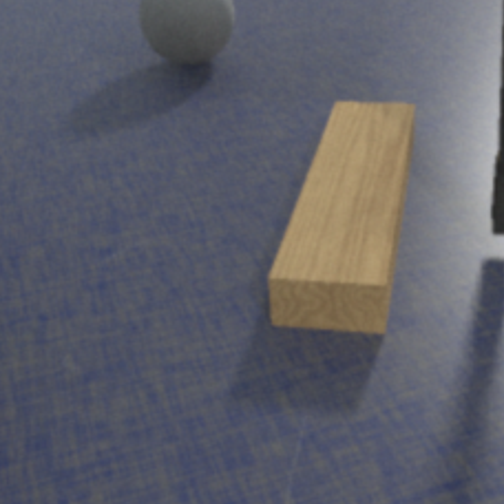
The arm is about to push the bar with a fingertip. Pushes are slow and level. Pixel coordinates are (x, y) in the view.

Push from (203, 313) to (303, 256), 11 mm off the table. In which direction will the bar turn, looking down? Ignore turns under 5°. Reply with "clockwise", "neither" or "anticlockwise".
anticlockwise
